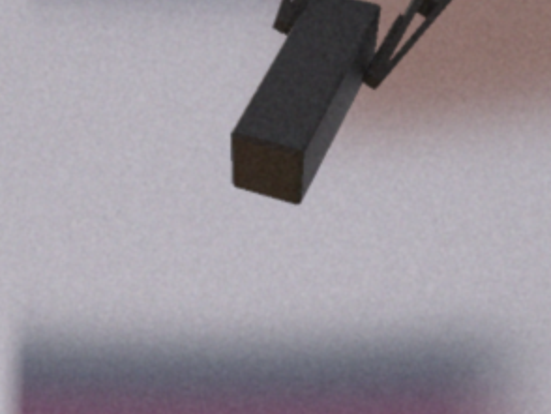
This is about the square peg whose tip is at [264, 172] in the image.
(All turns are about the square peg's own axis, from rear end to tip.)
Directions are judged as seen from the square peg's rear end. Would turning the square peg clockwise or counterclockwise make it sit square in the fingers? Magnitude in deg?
Counterclockwise, 22°
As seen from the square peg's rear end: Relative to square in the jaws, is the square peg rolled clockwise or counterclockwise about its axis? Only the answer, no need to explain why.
Clockwise
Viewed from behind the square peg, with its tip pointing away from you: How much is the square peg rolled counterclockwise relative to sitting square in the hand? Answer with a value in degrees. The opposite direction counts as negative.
-22
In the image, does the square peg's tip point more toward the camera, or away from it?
Toward
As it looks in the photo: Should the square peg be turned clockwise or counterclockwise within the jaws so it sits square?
Clockwise
